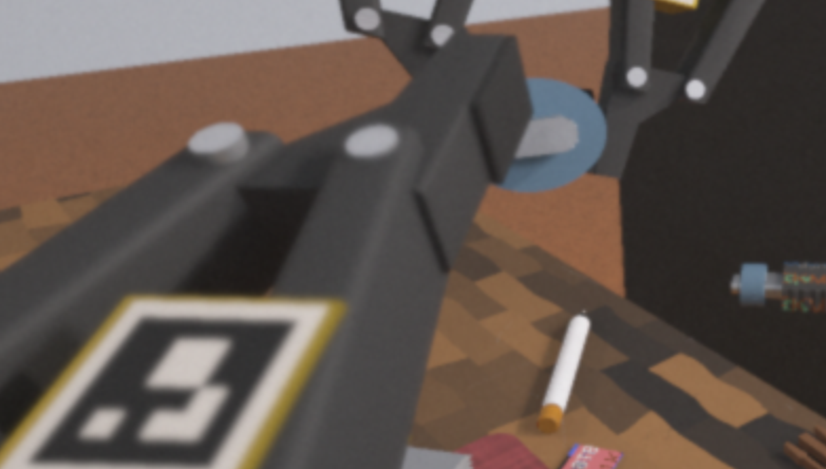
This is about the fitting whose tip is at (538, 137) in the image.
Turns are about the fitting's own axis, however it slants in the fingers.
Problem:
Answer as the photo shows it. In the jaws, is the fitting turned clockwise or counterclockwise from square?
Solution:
counterclockwise
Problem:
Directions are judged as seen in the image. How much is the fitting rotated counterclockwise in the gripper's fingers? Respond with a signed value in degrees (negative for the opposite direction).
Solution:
17
